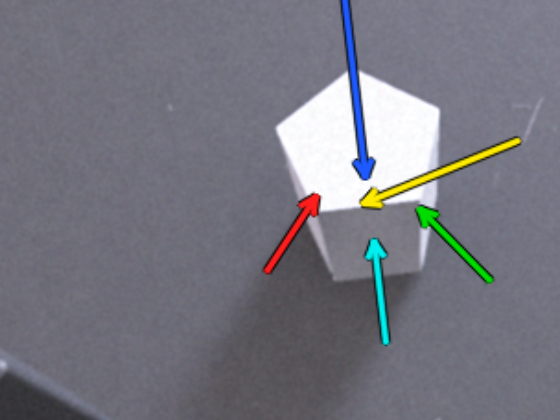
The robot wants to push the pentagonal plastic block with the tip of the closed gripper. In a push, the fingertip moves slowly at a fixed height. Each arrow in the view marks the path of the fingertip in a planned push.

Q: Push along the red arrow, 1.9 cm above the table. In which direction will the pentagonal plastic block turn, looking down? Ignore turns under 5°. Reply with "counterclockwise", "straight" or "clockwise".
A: clockwise
